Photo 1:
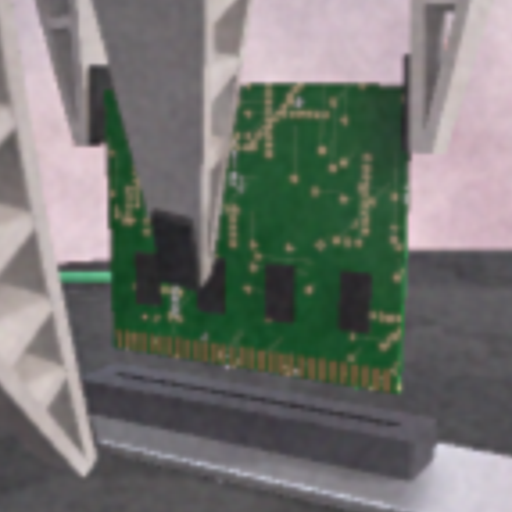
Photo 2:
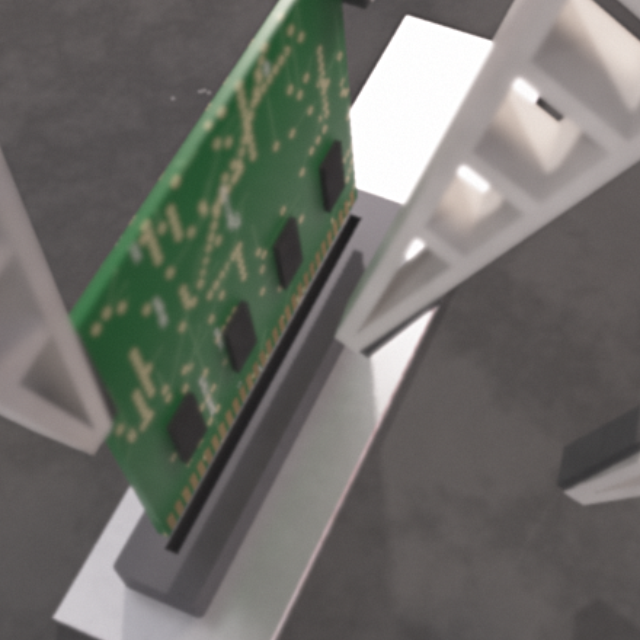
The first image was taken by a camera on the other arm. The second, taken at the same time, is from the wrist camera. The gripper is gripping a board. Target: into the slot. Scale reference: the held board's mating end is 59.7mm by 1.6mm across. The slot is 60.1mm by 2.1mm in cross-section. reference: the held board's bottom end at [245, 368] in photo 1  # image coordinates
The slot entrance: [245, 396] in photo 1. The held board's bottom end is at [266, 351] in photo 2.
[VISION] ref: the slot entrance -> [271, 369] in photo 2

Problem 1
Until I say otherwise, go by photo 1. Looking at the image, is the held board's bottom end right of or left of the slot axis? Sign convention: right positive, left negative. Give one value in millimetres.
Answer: 0.0

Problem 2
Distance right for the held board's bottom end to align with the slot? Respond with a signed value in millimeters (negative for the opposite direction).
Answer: 0.0
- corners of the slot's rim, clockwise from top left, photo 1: [115, 375], [121, 373], [397, 422], [393, 426]
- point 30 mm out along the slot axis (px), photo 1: [244, 234]
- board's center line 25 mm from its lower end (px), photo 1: [244, 231]
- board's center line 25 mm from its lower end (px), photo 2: [242, 254]
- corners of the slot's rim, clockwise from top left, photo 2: [349, 216], [361, 220], [179, 551], [165, 545]
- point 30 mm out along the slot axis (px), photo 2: [243, 256]
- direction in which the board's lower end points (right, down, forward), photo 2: [0.00, 0.51, 0.86]
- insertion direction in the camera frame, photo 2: [0.00, 0.51, 0.86]
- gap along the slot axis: 5.5 mm
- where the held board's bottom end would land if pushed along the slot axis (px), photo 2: [270, 369]
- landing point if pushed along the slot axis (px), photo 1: [245, 396]
